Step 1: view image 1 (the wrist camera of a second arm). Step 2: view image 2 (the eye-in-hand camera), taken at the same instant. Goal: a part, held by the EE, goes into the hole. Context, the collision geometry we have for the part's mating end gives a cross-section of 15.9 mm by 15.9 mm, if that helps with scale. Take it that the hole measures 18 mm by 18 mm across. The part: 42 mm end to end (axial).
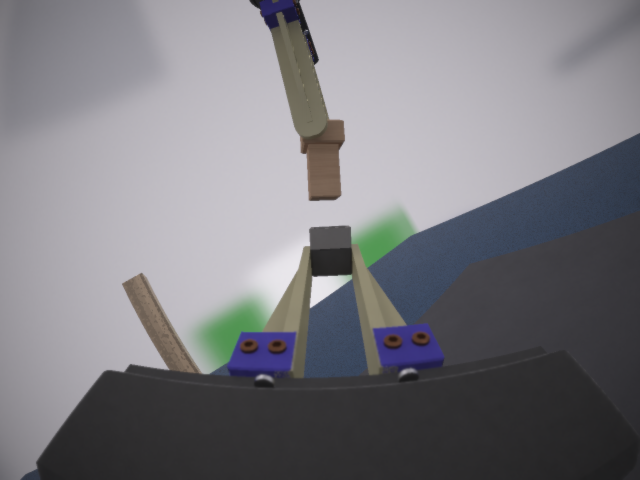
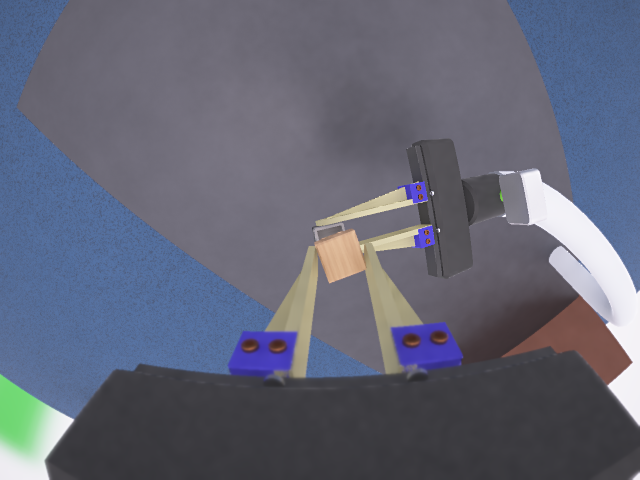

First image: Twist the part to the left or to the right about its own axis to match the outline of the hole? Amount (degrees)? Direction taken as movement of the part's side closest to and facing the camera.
left, 8 degrees
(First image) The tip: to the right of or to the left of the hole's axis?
left
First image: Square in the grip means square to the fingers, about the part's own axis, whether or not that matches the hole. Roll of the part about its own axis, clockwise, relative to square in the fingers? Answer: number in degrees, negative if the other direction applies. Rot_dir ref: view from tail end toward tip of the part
-17
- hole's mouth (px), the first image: (329, 227)
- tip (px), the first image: (324, 198)
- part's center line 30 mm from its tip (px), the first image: (321, 146)
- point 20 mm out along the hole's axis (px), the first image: (327, 190)
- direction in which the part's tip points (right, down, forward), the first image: [0.05, 1.00, 0.01]
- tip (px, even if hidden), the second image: (335, 245)
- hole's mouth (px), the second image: (331, 240)
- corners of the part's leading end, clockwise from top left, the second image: (321, 239), (342, 231), (349, 252), (329, 259)
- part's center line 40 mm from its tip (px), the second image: (341, 256)
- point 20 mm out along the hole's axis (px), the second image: (336, 243)
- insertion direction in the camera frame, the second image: [-0.11, -0.11, 0.99]
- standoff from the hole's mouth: 15.5 mm
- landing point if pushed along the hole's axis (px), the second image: (332, 243)
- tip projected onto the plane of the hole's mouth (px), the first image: (325, 227)
